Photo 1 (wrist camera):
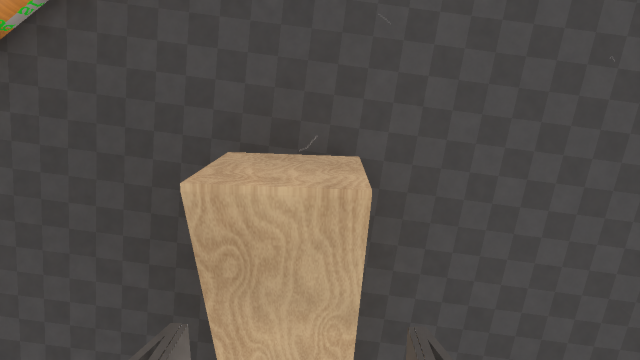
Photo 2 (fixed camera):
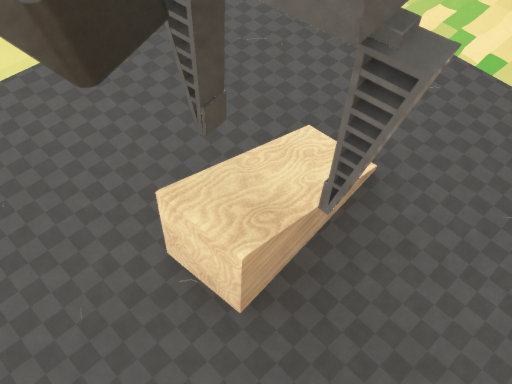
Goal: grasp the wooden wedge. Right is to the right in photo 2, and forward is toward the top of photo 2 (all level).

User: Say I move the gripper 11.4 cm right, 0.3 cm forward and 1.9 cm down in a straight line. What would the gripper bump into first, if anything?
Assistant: Nothing
